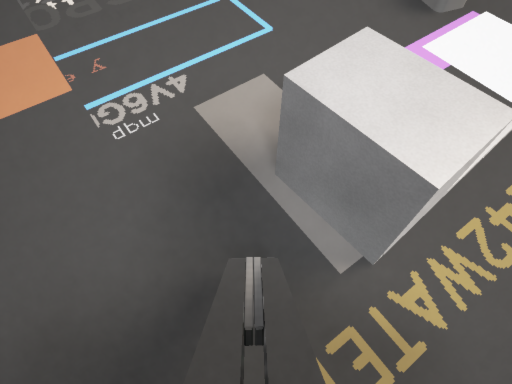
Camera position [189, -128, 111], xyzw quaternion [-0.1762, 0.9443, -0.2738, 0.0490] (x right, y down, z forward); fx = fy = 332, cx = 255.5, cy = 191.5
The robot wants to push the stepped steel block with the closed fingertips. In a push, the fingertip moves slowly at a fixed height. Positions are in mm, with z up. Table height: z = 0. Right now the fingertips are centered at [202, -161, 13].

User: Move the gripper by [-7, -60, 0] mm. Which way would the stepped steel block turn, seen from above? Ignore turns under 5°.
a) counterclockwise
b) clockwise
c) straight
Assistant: b
